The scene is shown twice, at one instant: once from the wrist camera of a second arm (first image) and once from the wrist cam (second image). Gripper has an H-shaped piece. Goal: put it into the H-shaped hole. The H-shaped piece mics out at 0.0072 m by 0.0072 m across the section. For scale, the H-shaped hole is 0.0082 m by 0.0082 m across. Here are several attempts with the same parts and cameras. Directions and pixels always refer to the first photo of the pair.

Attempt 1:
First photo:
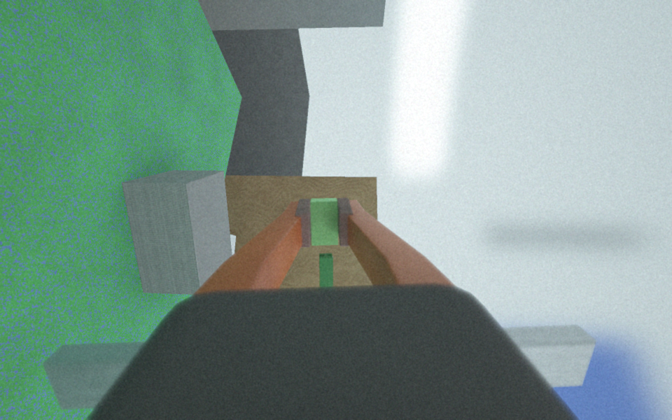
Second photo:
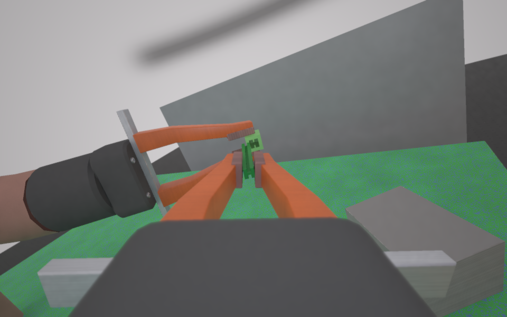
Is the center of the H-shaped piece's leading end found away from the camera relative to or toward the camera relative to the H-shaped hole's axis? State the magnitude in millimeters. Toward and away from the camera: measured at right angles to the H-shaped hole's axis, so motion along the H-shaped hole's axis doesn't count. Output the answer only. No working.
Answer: 8 mm toward

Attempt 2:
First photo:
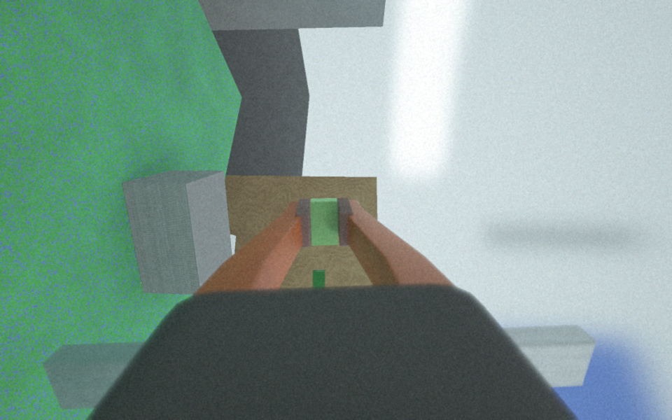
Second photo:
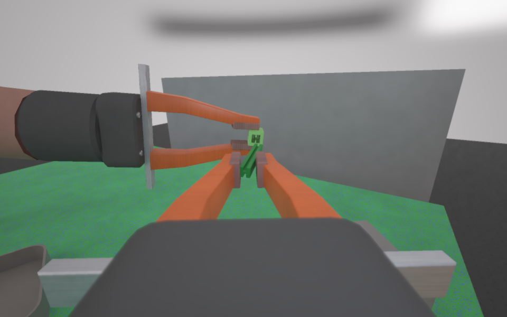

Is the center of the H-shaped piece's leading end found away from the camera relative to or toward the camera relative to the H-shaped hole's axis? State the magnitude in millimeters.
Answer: 2 mm away

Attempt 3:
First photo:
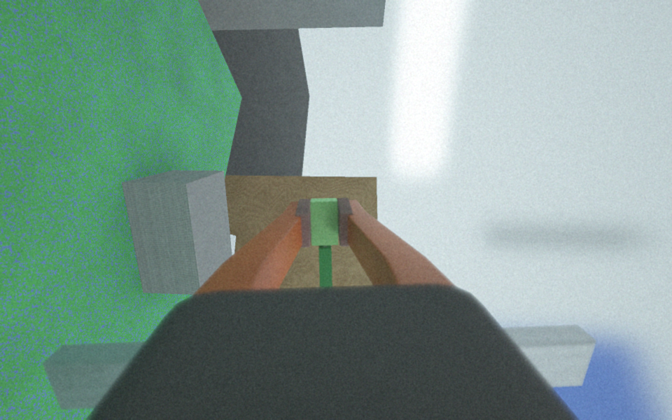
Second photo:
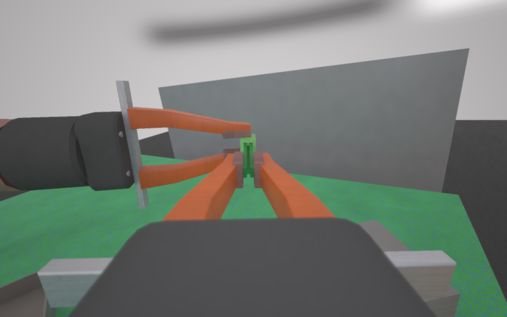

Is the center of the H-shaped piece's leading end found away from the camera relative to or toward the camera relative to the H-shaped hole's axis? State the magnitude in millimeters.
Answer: 0 mm

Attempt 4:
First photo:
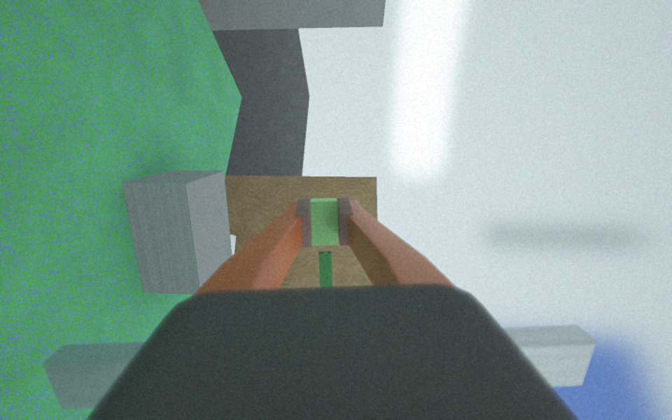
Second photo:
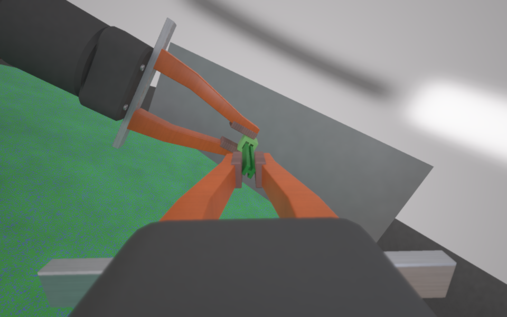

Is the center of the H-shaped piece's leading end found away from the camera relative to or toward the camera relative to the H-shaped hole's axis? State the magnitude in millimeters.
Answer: 0 mm
